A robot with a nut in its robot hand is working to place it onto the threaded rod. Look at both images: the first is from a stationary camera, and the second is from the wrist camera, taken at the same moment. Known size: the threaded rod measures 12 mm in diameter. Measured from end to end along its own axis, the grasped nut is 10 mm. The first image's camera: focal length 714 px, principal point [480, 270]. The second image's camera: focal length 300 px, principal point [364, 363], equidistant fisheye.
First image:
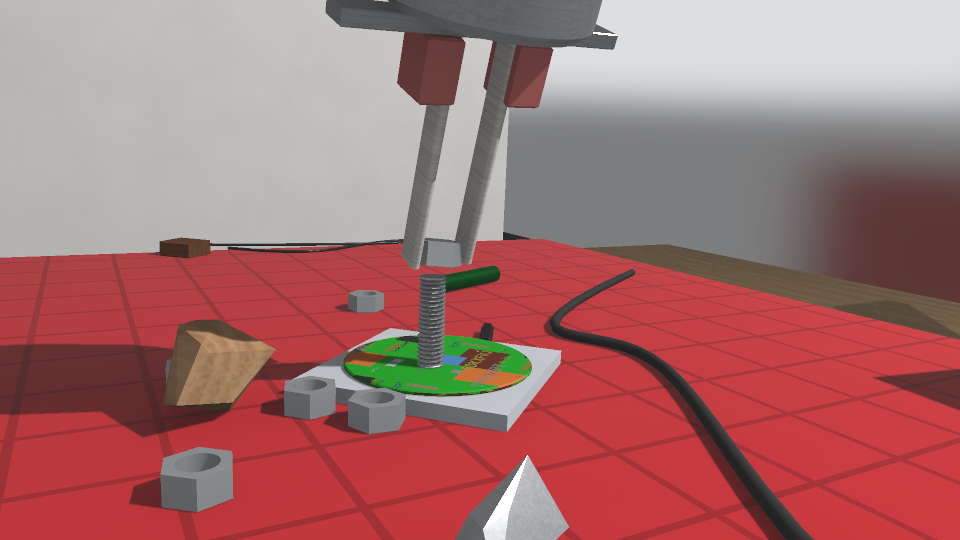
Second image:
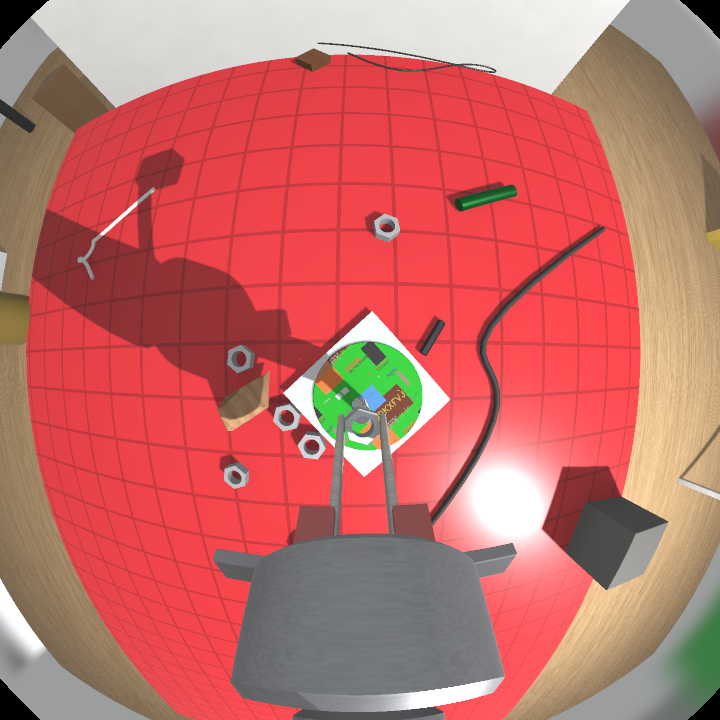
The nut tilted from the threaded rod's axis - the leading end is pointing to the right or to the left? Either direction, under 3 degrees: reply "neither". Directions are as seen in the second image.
left
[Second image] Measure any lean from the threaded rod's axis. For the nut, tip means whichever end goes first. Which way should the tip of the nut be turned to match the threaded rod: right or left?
Right
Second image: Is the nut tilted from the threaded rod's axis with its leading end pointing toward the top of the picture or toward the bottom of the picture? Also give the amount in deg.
2 degrees down
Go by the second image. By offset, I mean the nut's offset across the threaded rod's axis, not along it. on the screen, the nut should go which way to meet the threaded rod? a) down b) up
b
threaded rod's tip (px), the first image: [432, 276]
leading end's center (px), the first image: [436, 264]
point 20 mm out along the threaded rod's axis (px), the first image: [434, 230]
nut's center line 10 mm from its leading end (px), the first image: [438, 240]
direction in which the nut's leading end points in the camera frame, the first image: [-0.10, 0.99, 0.11]
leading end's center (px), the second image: [361, 423]
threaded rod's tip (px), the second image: [361, 415]
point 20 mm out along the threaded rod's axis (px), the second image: [362, 422]
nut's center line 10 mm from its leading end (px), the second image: [363, 426]
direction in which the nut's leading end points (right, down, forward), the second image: [-0.13, 0.00, 0.99]
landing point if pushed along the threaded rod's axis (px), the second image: [360, 421]
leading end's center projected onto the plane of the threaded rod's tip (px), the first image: [435, 277]
